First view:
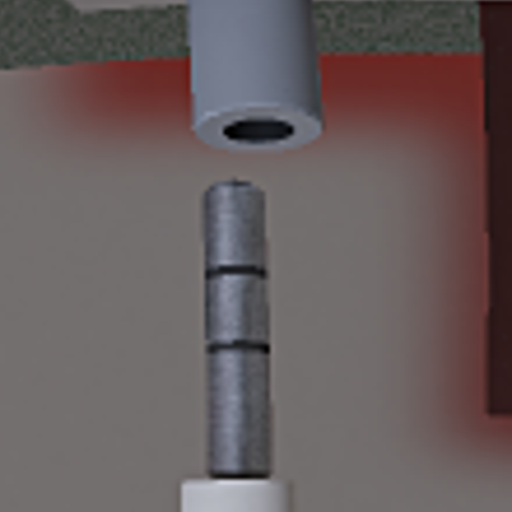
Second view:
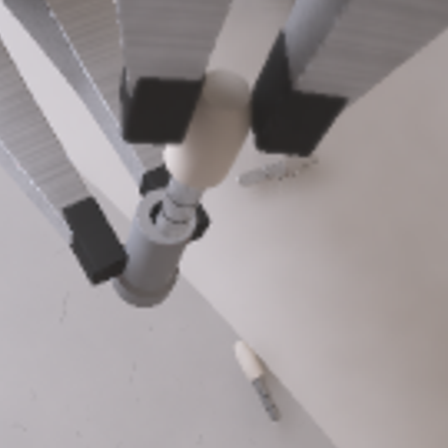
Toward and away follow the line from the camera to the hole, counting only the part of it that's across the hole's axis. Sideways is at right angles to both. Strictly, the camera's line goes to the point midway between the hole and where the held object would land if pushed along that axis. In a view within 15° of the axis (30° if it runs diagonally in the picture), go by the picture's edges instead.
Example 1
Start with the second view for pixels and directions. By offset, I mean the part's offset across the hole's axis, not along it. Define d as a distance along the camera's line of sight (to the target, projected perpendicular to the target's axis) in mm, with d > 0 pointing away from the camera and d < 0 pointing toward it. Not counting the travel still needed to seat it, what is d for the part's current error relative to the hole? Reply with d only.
-4.1
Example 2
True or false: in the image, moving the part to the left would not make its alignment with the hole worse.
True
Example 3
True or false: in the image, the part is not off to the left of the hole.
True
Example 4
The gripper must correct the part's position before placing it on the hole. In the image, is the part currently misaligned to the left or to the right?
To the right
